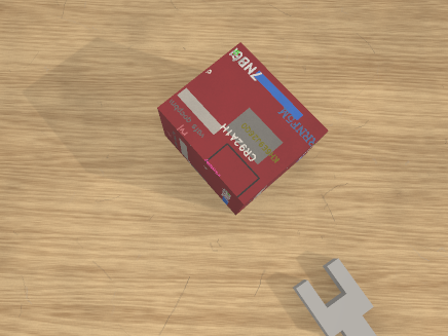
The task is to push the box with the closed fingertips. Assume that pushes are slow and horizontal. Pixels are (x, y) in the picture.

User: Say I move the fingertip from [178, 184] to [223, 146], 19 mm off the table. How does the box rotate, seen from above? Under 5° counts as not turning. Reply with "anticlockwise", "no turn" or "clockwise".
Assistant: no turn
